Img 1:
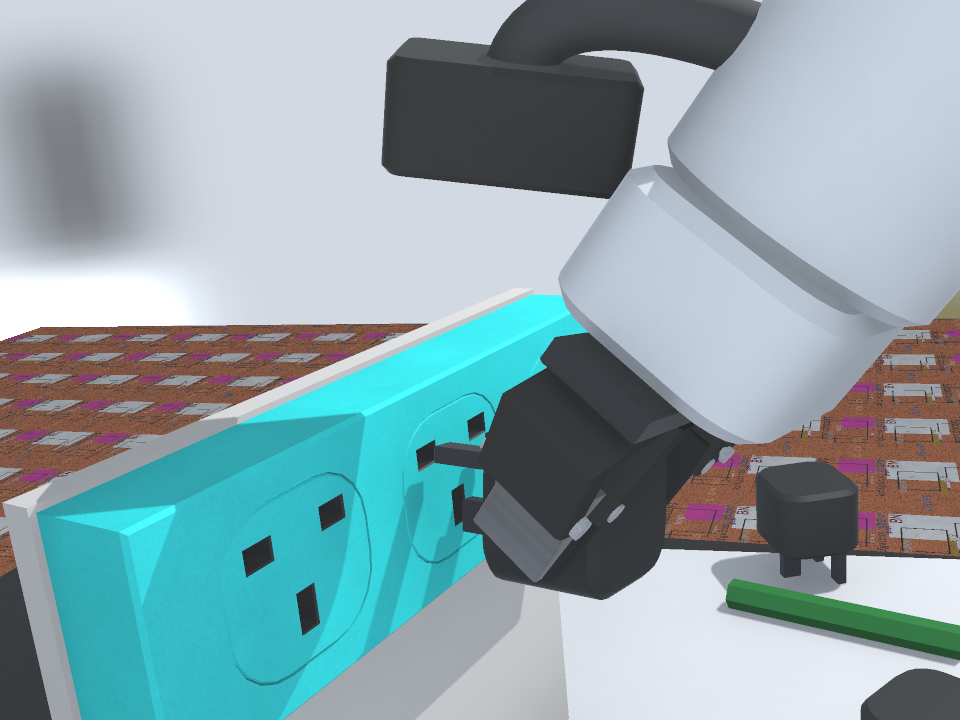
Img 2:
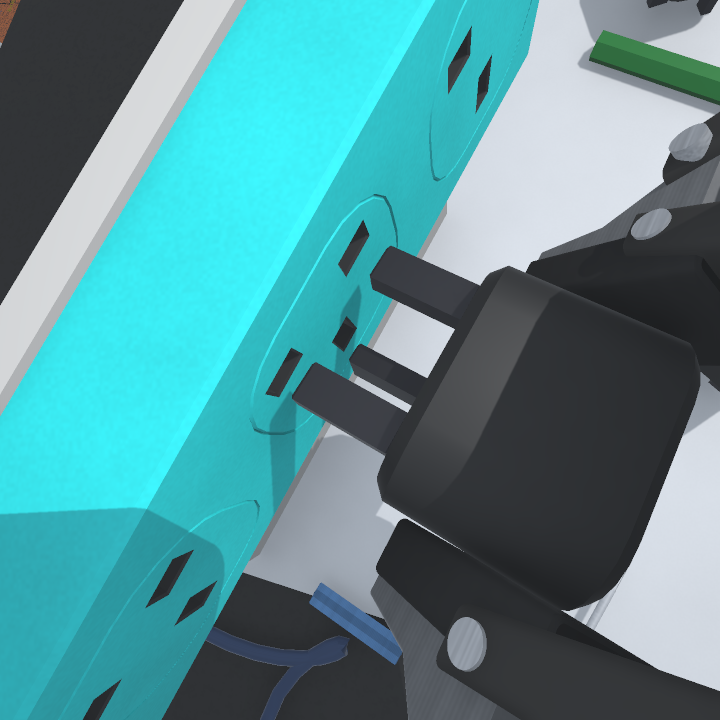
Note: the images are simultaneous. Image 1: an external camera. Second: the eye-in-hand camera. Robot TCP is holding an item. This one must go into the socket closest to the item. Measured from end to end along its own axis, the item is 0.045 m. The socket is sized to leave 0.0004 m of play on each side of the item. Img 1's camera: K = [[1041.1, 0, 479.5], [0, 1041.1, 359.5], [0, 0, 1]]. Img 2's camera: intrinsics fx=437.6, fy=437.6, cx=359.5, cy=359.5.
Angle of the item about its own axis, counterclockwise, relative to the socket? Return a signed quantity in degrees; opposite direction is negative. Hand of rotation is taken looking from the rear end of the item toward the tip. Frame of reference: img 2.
-11
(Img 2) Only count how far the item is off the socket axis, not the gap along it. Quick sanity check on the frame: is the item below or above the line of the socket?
Below
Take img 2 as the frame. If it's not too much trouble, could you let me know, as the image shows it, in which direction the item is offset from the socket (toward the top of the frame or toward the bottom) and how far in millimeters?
Toward the bottom of the frame, 1.7 mm
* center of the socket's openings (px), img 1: (456, 476)
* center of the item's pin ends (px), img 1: (466, 483)
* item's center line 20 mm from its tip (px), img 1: (537, 494)
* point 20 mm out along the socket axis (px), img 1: (526, 486)
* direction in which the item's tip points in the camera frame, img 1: [-0.84, -0.06, 0.54]
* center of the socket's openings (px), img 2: (335, 325)
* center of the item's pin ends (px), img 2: (350, 344)
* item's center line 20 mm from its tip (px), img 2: (454, 399)
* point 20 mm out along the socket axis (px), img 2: (437, 378)
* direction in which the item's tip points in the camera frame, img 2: [-0.85, -0.46, 0.25]
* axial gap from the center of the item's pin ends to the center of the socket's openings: 3.9 mm
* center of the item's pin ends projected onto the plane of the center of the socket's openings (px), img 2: (331, 334)
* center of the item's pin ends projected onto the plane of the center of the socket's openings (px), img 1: (452, 481)
